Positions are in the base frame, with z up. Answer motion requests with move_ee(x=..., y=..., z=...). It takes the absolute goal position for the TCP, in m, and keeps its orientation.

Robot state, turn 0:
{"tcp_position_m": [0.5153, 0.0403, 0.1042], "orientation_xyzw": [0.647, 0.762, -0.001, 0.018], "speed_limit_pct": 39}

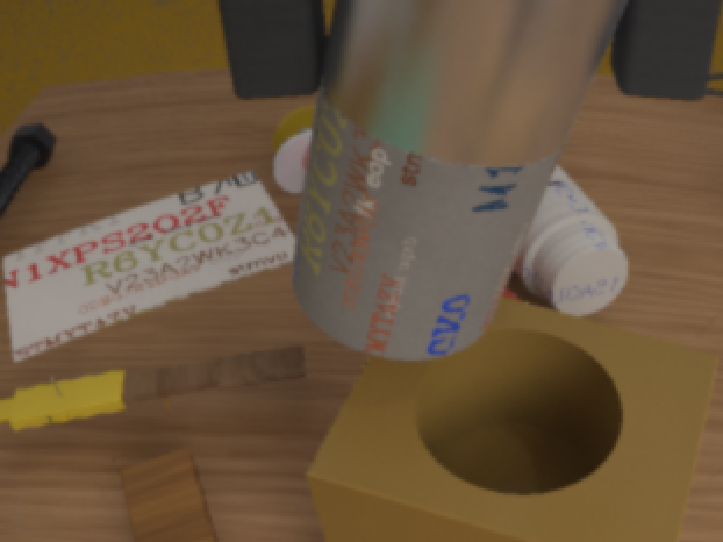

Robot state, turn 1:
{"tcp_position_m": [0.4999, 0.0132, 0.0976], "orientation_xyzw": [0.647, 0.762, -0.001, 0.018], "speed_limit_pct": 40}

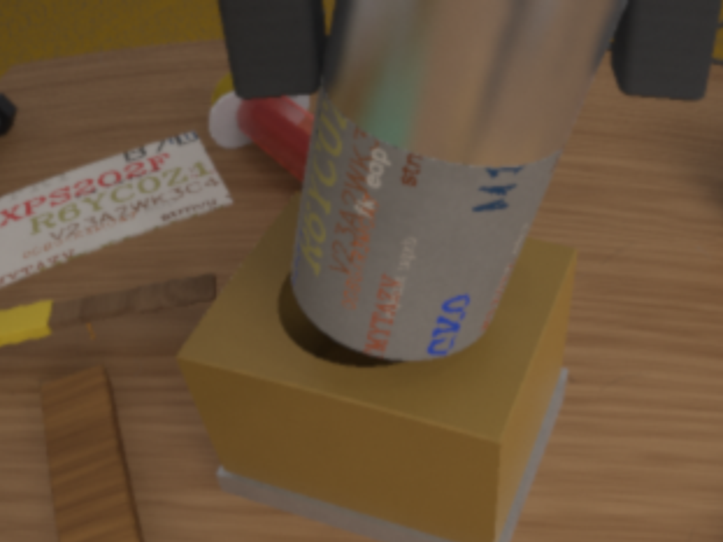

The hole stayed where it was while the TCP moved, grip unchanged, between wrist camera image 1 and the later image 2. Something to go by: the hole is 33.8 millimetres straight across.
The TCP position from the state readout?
[0.4999, 0.0132, 0.0976]

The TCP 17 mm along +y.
move_ee(x=0.4999, y=0.0302, z=0.0976)

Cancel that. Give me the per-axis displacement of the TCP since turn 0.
[-0.0154, -0.0271, -0.0066]
